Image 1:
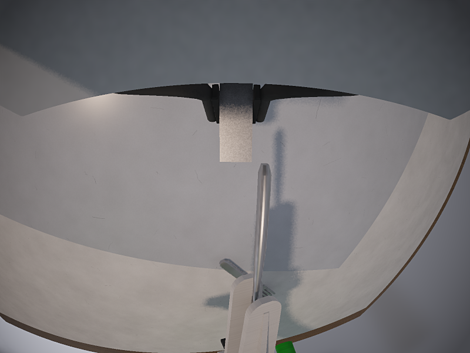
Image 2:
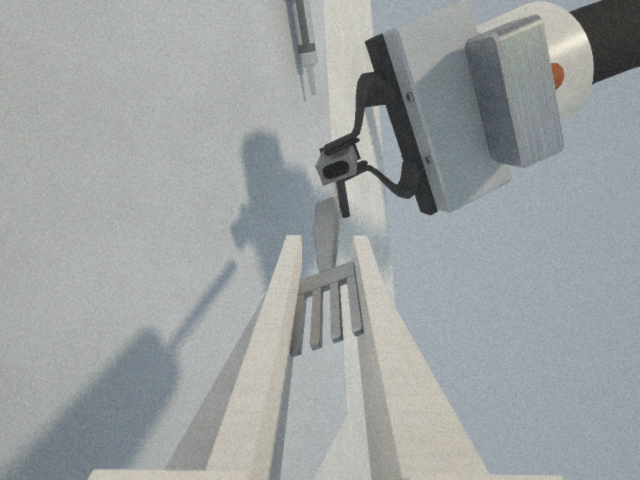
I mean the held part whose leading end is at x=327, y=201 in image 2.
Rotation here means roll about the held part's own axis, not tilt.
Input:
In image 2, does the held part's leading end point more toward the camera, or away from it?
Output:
Away

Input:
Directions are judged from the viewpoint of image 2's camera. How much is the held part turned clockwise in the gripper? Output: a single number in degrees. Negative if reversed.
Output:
-22

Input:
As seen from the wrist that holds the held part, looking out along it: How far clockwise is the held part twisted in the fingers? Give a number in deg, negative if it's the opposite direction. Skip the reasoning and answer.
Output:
-22
